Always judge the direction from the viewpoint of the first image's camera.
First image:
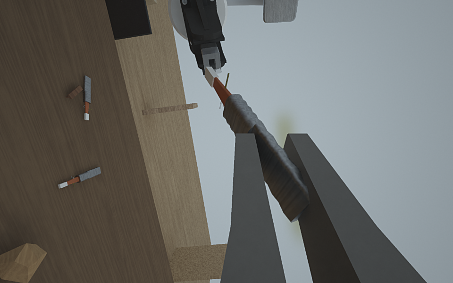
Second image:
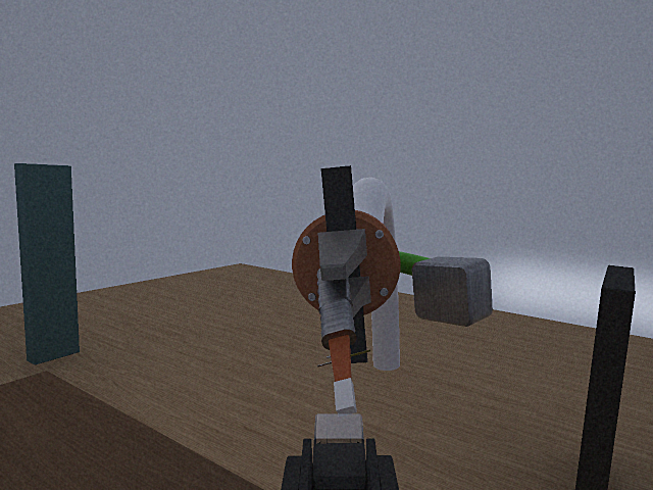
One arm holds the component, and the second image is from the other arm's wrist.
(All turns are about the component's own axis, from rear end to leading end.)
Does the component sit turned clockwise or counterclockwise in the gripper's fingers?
clockwise
